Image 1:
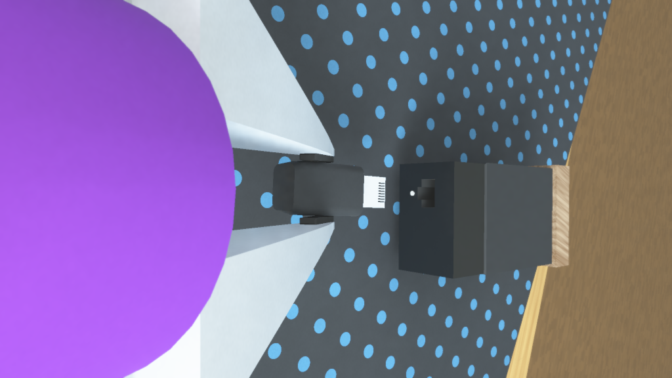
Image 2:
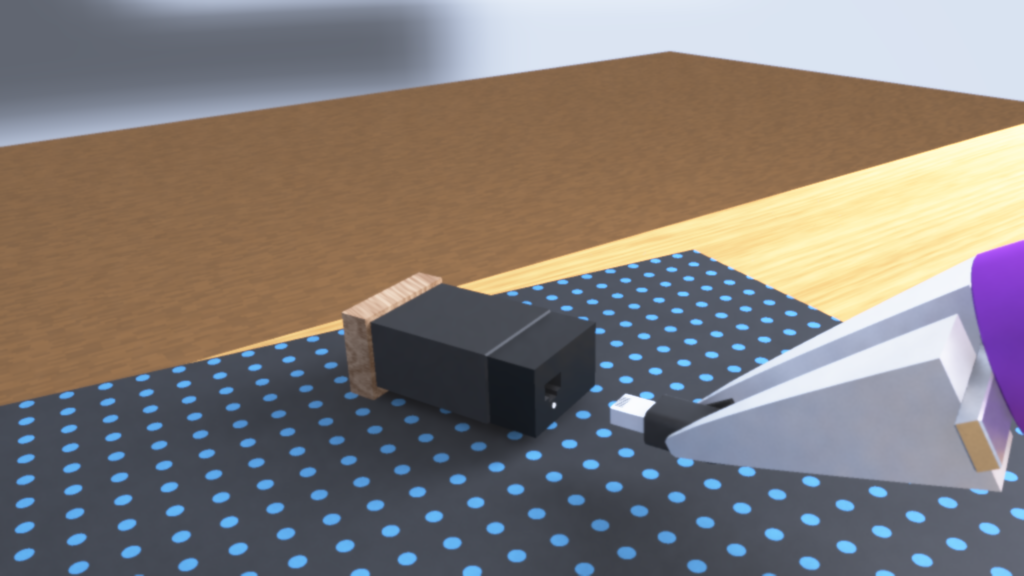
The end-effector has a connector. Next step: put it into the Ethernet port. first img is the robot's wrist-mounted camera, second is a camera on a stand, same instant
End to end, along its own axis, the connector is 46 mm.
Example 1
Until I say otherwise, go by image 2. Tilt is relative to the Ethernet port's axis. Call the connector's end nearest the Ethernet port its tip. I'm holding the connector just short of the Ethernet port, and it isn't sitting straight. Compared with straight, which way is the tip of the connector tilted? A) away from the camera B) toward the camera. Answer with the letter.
A
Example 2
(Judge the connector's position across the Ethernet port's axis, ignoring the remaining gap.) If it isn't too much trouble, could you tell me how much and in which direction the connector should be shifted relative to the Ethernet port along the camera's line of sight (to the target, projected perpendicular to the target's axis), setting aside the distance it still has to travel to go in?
1 mm toward the camera
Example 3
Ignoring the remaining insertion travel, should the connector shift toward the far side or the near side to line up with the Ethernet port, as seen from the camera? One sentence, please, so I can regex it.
It should shift toward the near side.
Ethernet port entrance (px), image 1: (428, 193)
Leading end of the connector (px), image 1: (379, 192)
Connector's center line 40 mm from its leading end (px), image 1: (297, 187)
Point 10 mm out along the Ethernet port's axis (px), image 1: (412, 193)
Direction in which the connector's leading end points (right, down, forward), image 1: [0.74, 0.05, 0.67]
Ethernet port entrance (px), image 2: (553, 386)
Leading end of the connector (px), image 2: (617, 408)
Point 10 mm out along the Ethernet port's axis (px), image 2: (575, 392)
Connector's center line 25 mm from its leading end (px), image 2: (680, 426)
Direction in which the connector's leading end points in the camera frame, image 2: [-0.82, -0.18, 0.55]
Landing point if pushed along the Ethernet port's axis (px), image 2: (553, 389)
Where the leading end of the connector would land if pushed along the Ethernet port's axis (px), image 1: (425, 193)
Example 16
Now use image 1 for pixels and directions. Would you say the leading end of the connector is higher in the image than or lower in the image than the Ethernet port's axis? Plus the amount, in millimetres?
0 mm
